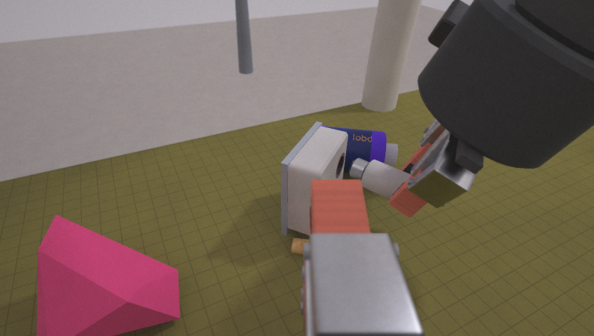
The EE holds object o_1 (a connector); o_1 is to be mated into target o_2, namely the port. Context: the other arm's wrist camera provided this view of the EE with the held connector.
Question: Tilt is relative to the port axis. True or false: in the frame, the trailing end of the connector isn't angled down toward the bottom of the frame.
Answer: False
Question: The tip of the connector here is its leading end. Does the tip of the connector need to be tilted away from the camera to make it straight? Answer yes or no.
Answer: no
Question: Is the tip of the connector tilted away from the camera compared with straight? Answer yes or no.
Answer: yes
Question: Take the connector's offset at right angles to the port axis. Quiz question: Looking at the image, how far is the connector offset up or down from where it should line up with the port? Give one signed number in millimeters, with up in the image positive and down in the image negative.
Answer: +2.0 mm
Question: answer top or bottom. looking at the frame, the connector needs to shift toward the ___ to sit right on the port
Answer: bottom
